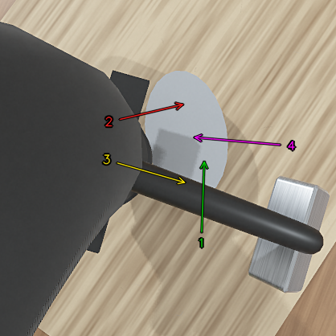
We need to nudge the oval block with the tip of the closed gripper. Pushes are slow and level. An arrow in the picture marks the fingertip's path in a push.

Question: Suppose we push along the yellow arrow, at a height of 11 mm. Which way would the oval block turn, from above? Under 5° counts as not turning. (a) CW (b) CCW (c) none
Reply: b
